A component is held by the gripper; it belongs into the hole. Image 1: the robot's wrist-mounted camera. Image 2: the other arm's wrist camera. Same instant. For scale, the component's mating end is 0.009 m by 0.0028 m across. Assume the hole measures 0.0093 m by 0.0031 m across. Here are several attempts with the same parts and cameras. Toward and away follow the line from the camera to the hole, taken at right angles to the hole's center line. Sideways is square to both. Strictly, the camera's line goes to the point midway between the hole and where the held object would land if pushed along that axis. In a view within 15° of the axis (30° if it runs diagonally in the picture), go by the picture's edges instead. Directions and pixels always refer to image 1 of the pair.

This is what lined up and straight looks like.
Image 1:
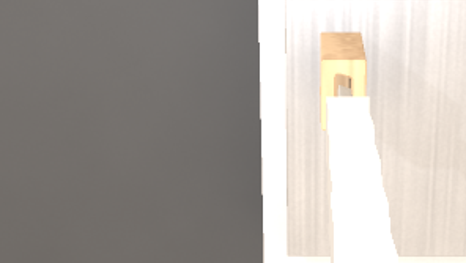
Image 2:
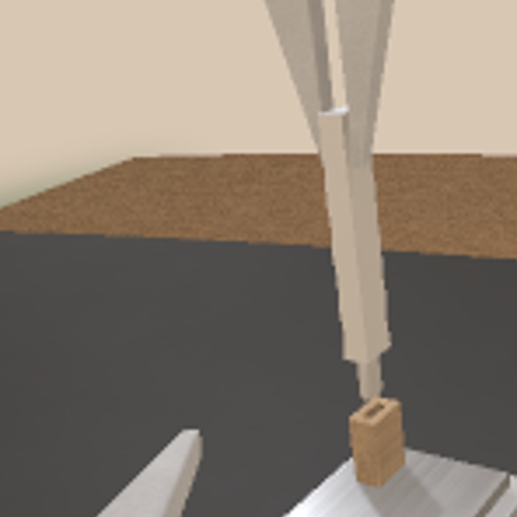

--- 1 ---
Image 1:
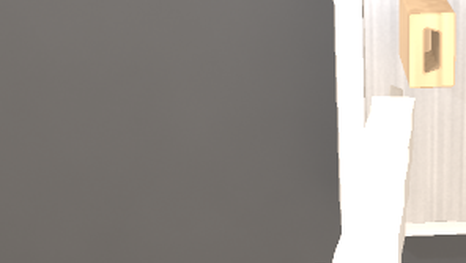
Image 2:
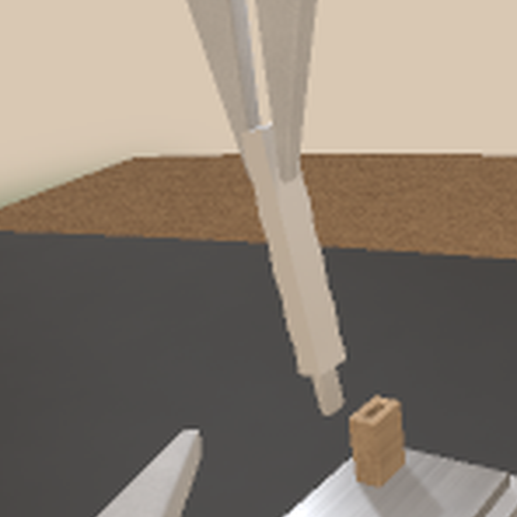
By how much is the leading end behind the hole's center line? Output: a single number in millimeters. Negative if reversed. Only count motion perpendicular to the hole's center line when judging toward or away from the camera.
7.0

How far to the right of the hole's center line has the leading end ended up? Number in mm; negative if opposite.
-10.4
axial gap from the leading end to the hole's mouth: 3.4 mm

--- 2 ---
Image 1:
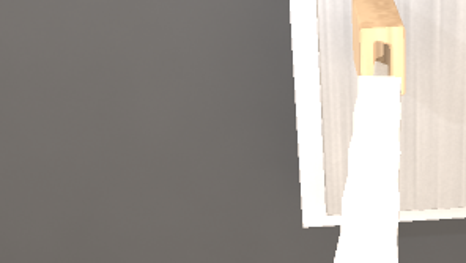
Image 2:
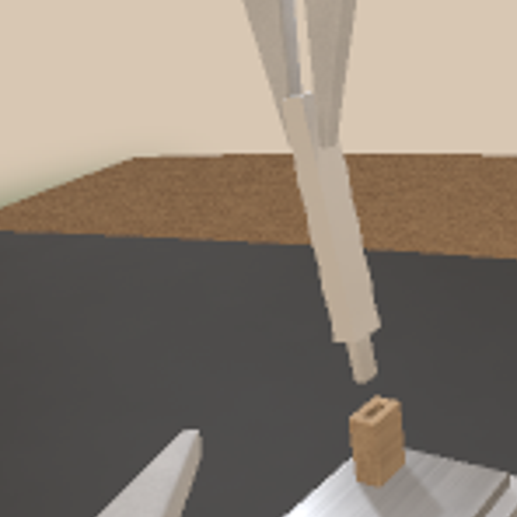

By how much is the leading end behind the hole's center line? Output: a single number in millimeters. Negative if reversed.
-0.8

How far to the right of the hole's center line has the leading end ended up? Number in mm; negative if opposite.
-1.4

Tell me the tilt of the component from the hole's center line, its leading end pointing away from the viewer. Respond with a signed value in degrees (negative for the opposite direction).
2
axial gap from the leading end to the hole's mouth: 10.3 mm

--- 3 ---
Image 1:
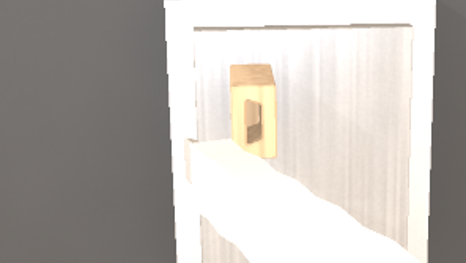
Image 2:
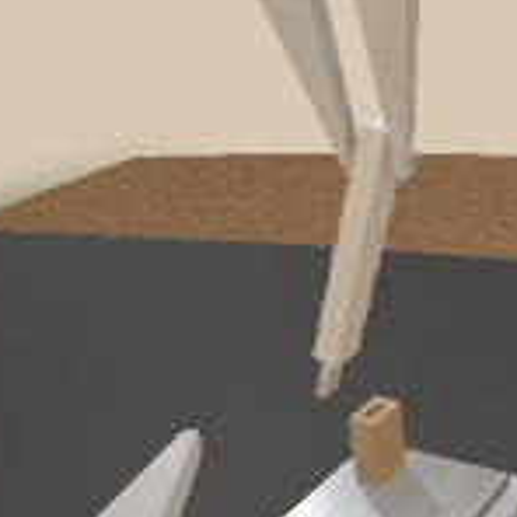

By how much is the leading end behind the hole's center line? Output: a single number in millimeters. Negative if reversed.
5.5

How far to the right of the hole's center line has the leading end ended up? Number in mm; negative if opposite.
-13.1

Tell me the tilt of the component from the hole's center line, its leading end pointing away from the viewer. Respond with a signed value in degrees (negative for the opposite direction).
3
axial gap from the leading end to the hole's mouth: 5.9 mm

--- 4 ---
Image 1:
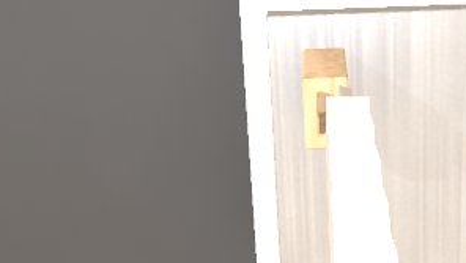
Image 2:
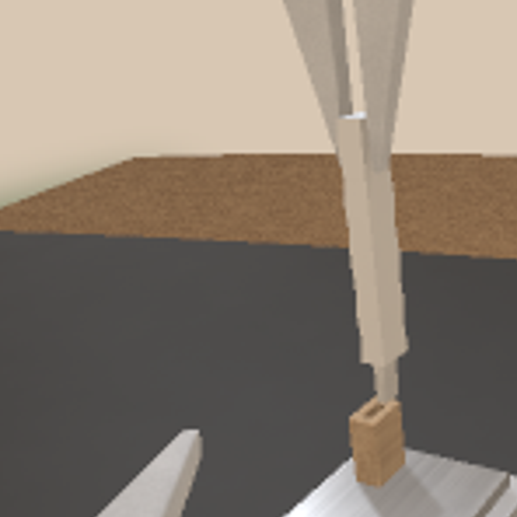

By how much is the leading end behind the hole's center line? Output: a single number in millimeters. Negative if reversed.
-3.0

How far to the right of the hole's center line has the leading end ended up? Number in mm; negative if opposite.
3.9

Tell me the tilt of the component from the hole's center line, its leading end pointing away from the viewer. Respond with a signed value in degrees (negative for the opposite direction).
0
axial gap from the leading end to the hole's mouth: 3.1 mm

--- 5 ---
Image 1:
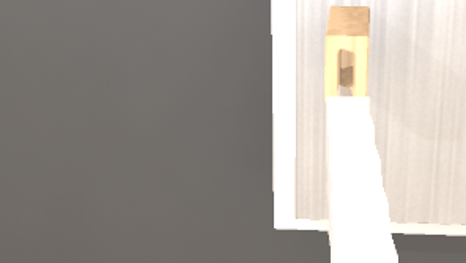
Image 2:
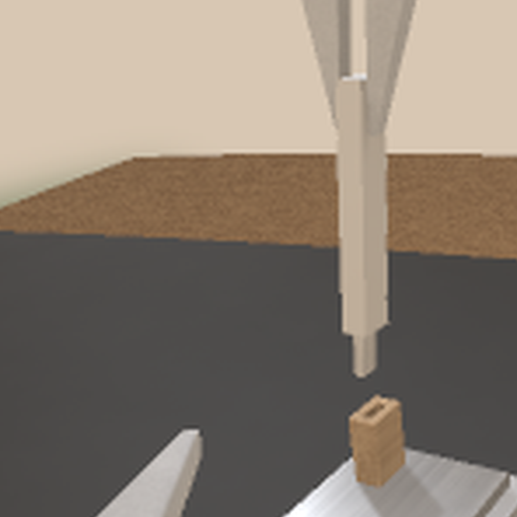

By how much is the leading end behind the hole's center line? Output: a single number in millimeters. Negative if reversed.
2.1

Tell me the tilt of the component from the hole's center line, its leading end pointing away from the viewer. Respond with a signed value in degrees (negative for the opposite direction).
3
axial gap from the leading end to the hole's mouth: 13.9 mm
